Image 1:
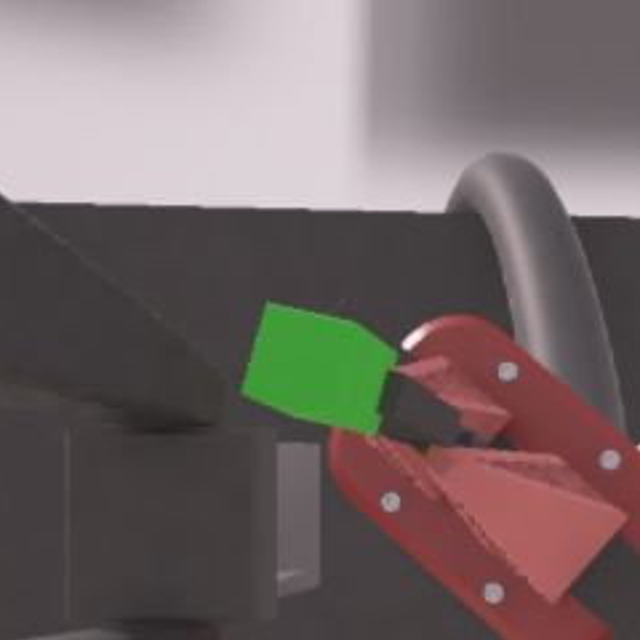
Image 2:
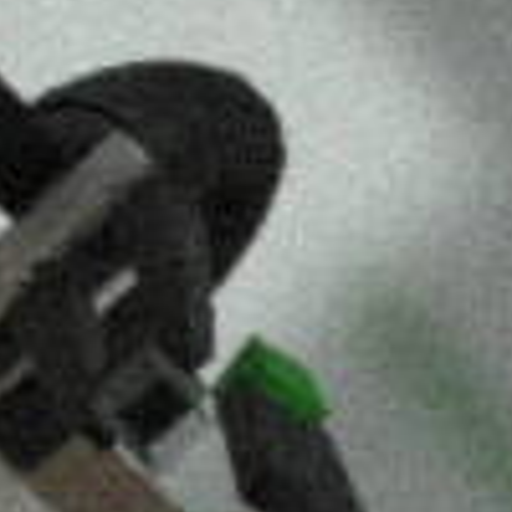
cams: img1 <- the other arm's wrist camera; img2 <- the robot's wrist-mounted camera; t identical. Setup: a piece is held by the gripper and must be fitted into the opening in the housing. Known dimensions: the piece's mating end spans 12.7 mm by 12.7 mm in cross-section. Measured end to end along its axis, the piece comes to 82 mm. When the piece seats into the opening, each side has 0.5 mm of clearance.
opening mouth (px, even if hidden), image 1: (248, 514)
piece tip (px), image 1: (297, 357)
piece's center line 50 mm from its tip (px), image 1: (402, 416)
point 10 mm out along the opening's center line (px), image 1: (277, 511)
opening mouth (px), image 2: (160, 422)
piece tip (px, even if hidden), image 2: (259, 378)
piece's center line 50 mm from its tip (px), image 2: (303, 506)
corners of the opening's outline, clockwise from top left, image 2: (110, 422), (162, 374), (209, 422), (157, 469)
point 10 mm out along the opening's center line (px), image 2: (169, 440)
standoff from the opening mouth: 17.5 mm
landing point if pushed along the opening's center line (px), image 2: (237, 352)
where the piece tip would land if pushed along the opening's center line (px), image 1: (249, 346)

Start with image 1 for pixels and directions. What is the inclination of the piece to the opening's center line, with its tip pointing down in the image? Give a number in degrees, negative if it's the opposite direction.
-7

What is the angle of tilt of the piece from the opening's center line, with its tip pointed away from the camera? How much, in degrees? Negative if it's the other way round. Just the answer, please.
2

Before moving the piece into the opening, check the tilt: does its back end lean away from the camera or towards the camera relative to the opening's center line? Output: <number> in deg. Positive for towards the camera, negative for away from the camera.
2

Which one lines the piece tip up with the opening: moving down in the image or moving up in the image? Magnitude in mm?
down, 20.2 mm

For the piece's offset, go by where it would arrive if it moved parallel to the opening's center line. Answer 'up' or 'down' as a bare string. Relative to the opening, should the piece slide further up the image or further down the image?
down

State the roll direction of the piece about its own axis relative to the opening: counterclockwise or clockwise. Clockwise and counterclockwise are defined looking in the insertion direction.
counterclockwise

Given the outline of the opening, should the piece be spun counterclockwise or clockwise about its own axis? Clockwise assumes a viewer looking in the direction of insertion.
clockwise

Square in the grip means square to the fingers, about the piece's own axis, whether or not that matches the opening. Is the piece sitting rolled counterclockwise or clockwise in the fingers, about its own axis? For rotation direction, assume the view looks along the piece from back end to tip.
clockwise

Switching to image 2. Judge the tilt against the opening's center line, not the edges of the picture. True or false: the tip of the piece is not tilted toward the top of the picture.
False

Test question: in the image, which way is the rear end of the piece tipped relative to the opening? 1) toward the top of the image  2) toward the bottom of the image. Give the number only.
2
